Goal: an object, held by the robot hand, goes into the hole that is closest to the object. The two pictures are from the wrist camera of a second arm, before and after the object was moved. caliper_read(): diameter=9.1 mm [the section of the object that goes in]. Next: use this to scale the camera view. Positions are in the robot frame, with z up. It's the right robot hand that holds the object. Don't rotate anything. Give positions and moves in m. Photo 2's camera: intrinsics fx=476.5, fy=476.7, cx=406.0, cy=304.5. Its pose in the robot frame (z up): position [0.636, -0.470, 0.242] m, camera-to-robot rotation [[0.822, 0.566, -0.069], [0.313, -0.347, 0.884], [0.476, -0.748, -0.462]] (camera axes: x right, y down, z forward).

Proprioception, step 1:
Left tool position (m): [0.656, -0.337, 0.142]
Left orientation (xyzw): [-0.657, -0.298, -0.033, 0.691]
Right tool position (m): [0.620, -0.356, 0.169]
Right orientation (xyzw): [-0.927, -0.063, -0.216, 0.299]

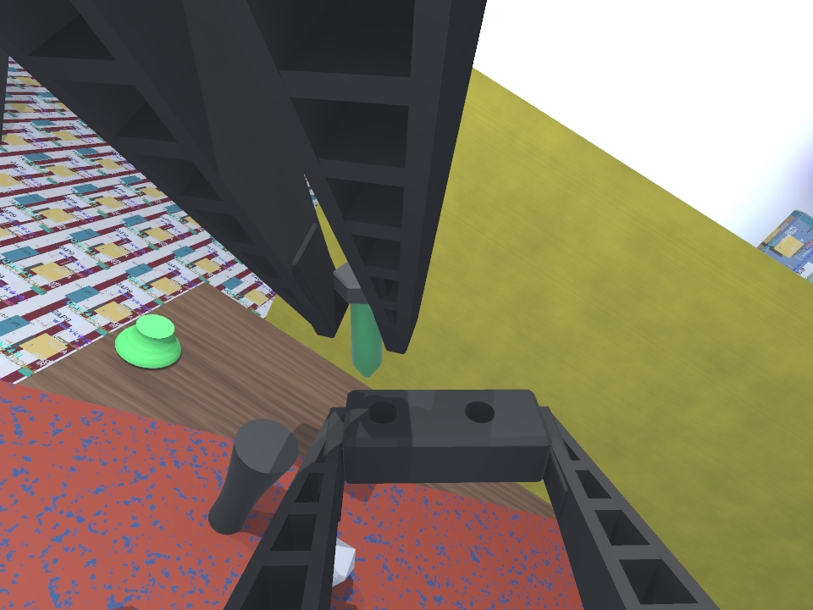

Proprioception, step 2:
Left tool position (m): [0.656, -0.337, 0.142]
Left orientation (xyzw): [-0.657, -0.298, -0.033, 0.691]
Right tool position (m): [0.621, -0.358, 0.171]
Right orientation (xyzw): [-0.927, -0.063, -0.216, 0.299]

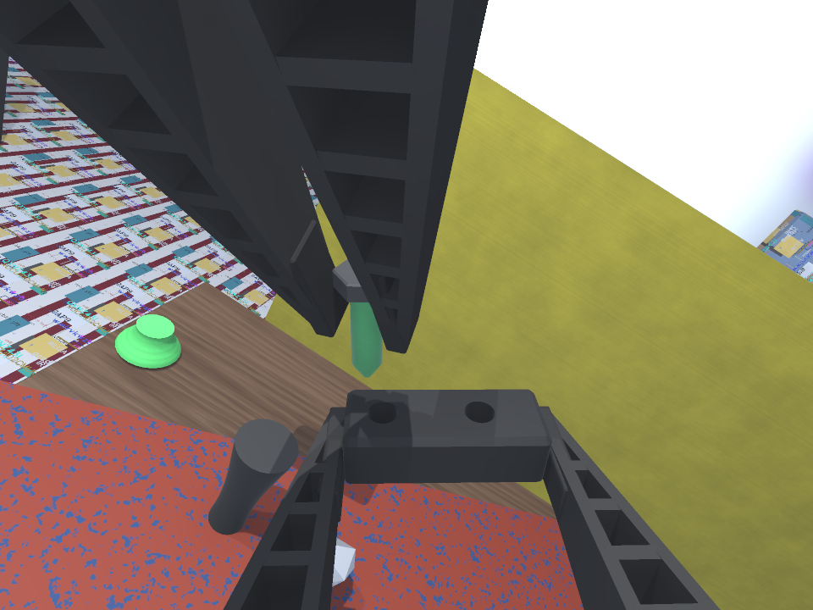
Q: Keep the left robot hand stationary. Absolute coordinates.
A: [0.656, -0.337, 0.142]
